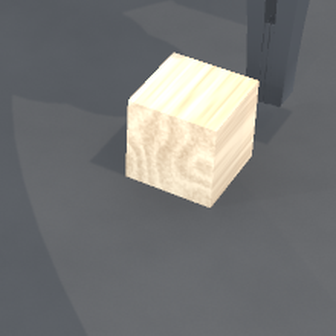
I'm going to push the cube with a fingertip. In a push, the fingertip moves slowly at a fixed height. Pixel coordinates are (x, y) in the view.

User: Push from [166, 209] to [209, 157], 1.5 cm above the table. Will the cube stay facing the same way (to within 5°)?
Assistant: No.
